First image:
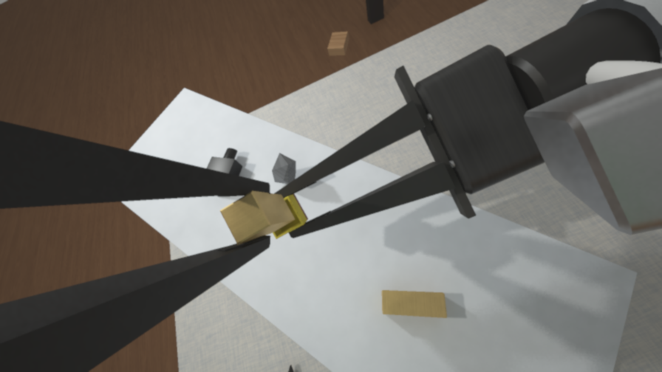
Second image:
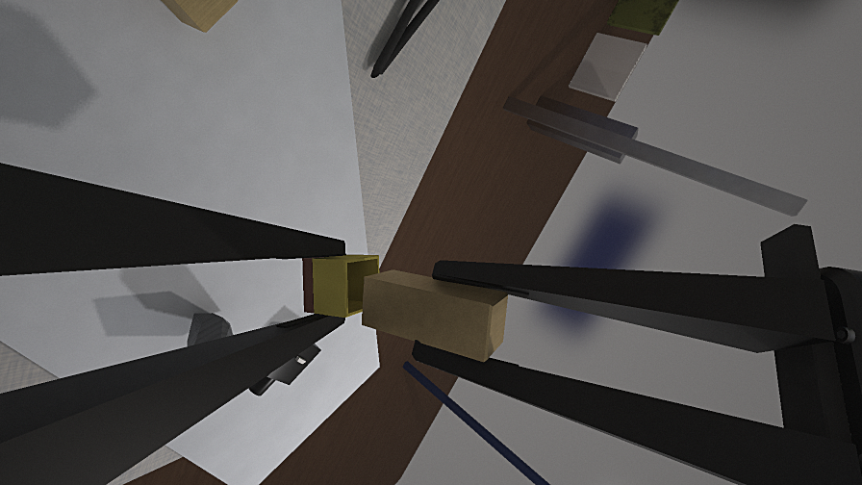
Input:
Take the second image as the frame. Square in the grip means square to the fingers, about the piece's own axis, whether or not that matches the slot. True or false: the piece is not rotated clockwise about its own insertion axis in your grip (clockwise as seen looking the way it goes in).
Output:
True

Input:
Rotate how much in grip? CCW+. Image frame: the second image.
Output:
-30°

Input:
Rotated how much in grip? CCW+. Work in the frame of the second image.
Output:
+30°

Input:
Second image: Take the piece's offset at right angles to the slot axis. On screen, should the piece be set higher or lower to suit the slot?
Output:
higher

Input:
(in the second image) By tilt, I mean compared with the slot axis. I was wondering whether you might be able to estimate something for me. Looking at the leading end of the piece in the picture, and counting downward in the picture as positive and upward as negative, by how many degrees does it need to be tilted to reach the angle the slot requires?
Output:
+7°

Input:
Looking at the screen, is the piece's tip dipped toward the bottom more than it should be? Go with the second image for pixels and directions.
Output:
No

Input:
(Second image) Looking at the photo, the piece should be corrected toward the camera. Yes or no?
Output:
Yes

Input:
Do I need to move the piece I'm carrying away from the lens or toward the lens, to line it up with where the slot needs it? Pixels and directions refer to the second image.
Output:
I need to move it toward the lens.

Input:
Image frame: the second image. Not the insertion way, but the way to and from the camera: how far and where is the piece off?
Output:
1 mm too far from the camera
